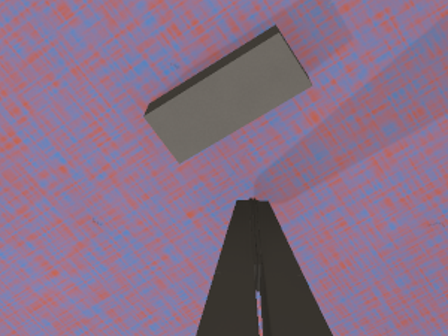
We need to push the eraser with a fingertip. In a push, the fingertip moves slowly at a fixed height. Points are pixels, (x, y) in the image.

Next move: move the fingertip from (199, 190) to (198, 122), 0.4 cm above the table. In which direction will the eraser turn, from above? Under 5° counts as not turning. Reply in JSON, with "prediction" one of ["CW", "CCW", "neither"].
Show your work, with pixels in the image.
In the image, it goes mostly up.
The center of mass is at (226, 95).
The push's line passes left of the center of mass.
Pushing up, left of the center of mass, turns it clockwise.
Answer: {"prediction": "CW"}
